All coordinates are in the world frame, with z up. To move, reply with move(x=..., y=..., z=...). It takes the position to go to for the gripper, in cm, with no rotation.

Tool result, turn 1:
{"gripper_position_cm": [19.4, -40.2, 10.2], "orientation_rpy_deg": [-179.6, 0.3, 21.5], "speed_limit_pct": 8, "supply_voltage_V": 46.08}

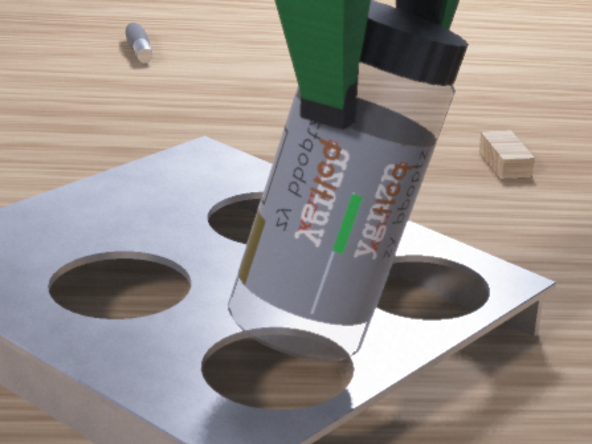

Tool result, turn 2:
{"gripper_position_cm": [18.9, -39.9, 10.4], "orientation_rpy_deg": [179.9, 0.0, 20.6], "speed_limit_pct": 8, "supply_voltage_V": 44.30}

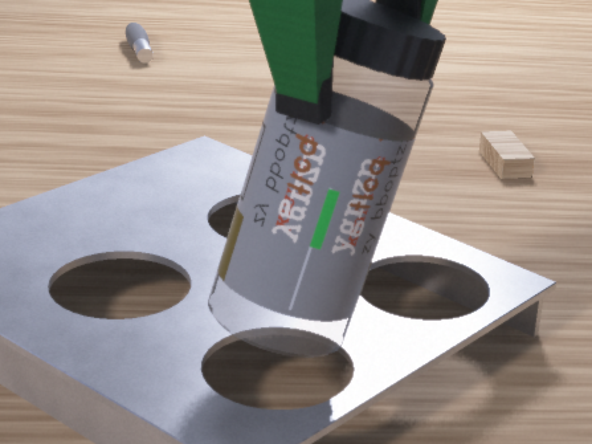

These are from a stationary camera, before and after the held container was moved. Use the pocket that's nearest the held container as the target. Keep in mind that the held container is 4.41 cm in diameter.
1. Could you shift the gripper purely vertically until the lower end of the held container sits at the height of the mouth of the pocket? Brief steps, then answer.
Now at [18.9, -39.9, 10.4]
Move by [0.0, 0.0, -1.6]
x: 18.9 + 0.0 = 18.9
y: -39.9 + 0.0 = -39.9
z: 10.4 - 1.6 = 8.8
Answer: move(x=18.9, y=-39.9, z=8.8)

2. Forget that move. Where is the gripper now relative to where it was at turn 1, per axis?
[-0.5, 0.3, 0.2]
